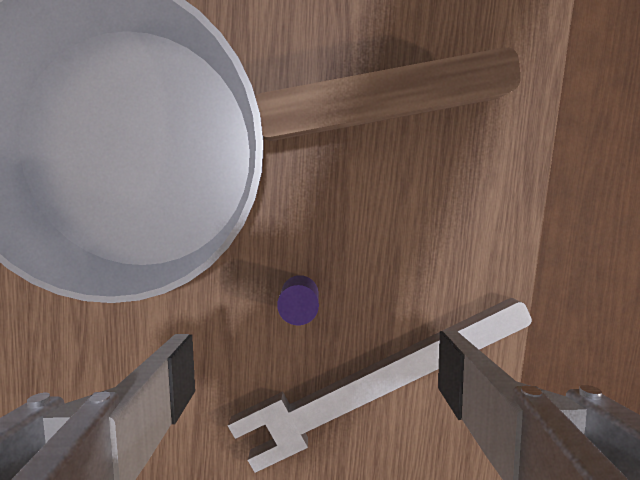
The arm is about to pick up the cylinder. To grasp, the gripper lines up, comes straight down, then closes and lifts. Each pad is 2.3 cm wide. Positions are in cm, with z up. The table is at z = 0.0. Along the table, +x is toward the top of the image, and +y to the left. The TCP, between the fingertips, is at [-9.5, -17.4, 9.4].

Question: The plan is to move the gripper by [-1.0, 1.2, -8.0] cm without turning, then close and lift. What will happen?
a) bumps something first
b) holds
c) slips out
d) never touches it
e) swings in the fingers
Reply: b

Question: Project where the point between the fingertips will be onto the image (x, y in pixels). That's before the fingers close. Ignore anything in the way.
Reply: [297, 316]
